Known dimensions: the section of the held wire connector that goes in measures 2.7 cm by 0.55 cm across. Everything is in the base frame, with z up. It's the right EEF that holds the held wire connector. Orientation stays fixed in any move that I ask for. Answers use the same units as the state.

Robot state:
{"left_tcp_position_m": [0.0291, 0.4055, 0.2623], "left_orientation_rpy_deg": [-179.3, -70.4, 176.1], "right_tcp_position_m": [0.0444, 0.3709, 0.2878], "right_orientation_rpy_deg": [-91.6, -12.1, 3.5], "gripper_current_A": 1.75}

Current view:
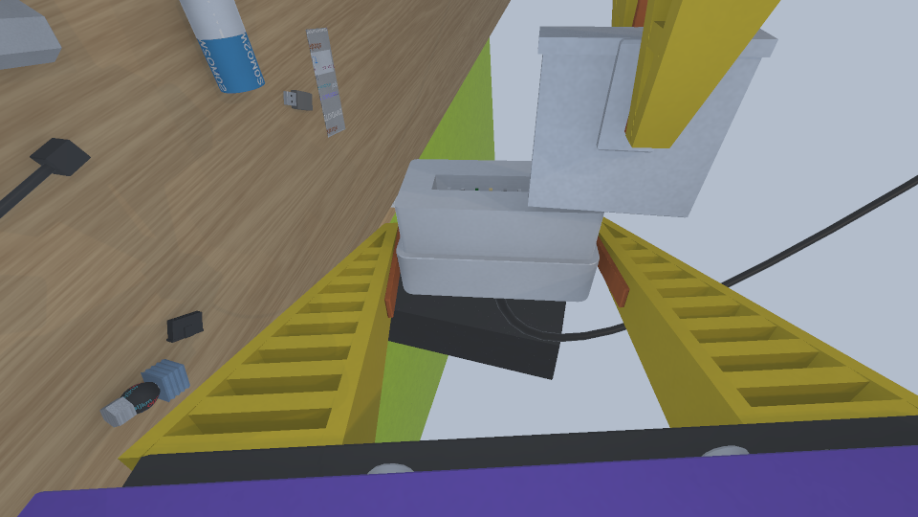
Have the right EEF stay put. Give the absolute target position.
[0.0444, 0.3709, 0.2878]
